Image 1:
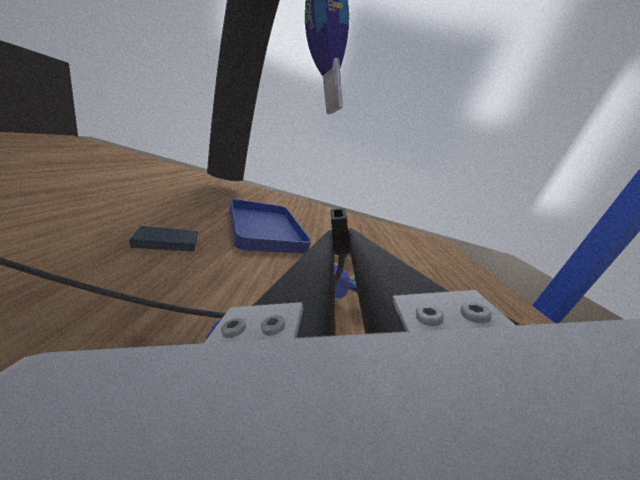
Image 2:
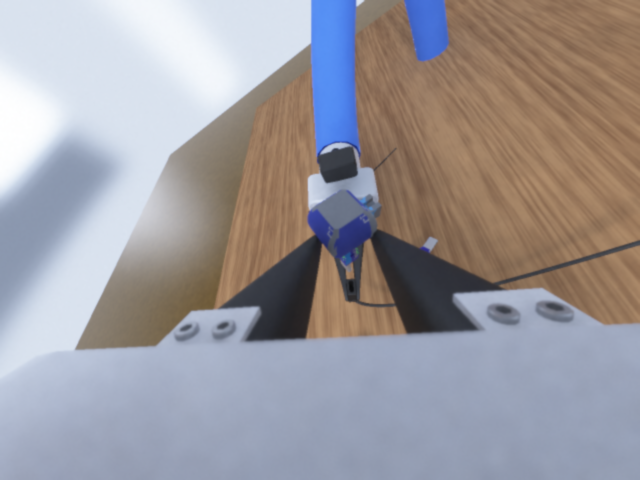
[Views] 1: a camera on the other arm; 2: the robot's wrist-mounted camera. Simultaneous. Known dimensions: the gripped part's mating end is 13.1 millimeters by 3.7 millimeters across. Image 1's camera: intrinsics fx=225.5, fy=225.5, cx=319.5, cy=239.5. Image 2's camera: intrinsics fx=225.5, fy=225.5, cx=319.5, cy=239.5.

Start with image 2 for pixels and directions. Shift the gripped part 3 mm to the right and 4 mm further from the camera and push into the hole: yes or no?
No. Tilt the gripped part's tail end 9° further from the camera, pivoting on its tip. Turn it 32° clockwise, as seen from its tail end. Then make that move, and push it straight in.
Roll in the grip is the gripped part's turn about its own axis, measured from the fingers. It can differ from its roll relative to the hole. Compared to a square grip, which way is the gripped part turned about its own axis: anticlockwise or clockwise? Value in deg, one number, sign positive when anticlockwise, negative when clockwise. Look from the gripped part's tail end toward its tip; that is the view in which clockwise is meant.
31
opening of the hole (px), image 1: (338, 213)
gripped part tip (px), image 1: (334, 110)
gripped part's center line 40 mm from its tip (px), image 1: (325, 13)
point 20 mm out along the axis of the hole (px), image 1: (335, 179)
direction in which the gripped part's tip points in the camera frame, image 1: [0.13, 0.95, 0.28]
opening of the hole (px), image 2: (351, 286)
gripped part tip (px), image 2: (346, 266)
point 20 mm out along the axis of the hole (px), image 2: (350, 278)
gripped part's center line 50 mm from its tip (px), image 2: (343, 241)
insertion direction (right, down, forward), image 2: [0.15, 0.58, 0.80]
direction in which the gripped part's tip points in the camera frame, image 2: [0.14, 0.44, 0.89]
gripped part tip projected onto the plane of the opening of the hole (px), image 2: (348, 290)
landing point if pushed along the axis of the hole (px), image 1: (343, 210)
